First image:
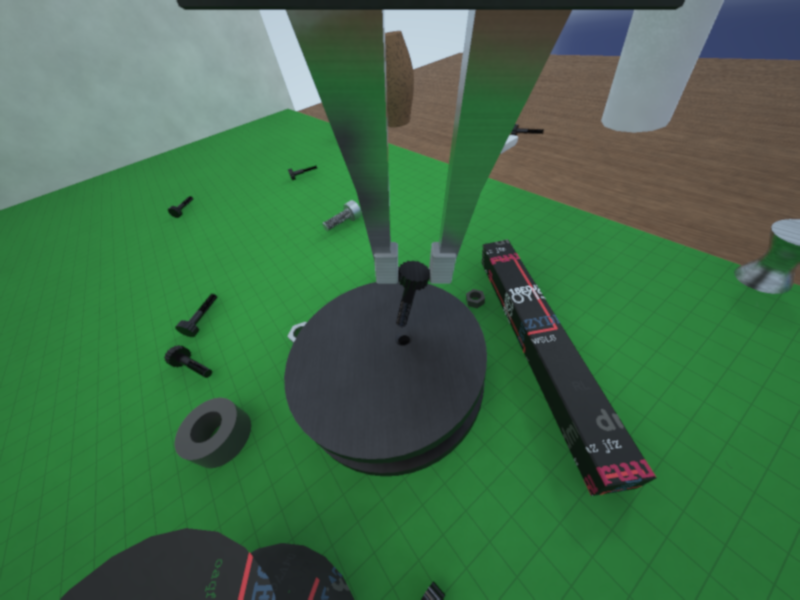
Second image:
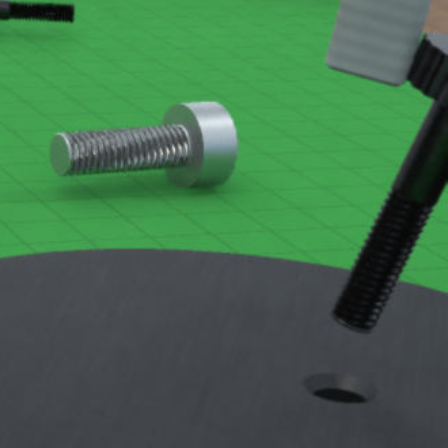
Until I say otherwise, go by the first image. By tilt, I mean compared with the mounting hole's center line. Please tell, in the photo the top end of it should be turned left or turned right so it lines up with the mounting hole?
left

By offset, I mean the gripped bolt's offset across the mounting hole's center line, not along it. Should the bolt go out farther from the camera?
No

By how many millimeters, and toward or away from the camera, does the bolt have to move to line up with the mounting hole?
4 mm toward the camera.
